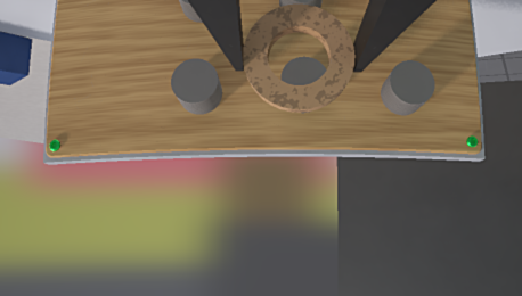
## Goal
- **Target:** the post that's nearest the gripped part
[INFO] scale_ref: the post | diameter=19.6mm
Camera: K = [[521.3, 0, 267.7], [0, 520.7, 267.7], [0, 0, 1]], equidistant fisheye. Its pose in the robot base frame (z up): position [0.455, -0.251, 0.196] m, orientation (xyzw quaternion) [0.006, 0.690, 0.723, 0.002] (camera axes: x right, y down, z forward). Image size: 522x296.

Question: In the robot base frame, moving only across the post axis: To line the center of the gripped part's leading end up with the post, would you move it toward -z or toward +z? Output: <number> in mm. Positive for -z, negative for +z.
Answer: 2

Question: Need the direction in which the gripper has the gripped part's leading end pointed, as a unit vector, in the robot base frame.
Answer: [-0.03, 0.99, -0.11]

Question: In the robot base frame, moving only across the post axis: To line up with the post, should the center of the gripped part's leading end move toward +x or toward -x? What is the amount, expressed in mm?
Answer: -x, 4 mm

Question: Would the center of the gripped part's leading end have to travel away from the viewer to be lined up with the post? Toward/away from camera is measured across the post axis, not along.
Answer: yes

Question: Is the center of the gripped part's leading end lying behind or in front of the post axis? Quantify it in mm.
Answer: in front, 3 mm

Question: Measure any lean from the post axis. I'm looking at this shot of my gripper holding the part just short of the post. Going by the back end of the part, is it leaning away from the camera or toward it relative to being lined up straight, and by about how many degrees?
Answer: Toward the camera, 7°

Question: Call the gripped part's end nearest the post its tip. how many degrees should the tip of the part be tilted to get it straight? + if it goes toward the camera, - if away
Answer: +7°

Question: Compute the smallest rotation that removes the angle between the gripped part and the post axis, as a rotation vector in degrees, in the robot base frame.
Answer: [7, 0, -2]

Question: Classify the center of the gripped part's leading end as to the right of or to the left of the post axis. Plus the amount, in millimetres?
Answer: left, 3 mm

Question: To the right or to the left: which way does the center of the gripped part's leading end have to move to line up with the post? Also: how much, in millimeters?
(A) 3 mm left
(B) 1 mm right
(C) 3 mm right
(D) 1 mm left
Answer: C

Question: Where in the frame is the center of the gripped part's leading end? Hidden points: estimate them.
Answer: (298, 60)

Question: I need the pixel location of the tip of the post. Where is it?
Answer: (304, 78)

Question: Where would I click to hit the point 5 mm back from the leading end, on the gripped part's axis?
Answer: (298, 57)

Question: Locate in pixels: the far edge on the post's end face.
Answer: (308, 56)

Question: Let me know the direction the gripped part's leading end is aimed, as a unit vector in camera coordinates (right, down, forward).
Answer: [0.04, -0.16, 0.99]

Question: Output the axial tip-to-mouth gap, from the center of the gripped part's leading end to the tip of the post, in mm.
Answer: 28 mm

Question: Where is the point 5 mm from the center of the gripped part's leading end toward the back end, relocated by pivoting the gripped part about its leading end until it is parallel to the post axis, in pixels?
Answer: (299, 55)

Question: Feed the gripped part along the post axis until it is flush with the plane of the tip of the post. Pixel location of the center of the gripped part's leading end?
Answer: (295, 84)
